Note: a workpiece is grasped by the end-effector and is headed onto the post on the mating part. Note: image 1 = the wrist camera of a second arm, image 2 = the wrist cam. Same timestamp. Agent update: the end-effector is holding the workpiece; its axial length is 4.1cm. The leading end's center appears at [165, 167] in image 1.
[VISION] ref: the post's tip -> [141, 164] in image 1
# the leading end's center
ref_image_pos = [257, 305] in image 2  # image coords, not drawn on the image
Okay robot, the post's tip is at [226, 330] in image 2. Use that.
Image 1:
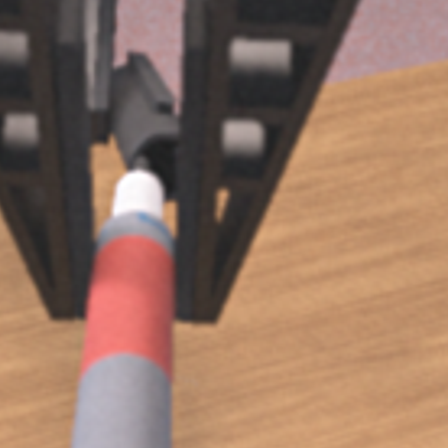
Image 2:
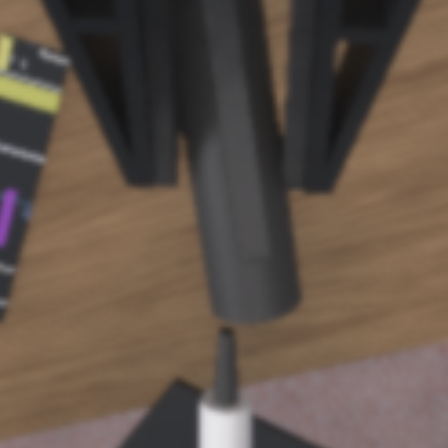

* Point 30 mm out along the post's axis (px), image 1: [146, 87]
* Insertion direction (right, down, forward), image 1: [0.00, 0.60, -0.80]
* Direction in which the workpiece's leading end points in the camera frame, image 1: [0.17, 0.50, -0.85]
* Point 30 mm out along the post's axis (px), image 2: [230, 78]
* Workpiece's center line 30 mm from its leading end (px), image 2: [217, 40]
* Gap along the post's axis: 3 mm
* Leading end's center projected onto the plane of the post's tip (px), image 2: [256, 324]
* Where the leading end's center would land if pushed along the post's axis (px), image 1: [165, 175]
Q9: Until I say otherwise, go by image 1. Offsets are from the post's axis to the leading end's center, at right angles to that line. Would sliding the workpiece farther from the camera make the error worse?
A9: Yes
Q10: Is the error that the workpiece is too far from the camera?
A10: Yes
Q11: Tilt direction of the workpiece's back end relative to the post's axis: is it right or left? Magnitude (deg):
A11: Left, 9 degrees
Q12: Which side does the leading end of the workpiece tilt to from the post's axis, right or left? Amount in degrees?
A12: Right, 9 degrees
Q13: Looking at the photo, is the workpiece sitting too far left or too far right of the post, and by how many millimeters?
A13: Too far right, 3 mm
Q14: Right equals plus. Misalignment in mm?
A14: 3 mm
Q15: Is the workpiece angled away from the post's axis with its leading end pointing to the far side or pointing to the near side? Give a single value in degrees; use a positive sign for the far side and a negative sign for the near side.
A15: -7
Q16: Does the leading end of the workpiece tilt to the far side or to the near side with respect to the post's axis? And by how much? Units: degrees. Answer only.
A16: Near side, 7 degrees
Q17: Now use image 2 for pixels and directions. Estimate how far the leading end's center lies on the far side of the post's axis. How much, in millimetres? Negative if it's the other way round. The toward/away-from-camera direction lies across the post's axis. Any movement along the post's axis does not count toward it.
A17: 1
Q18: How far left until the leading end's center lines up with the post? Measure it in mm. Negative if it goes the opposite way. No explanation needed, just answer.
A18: 3
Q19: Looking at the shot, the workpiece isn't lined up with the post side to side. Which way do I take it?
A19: Left
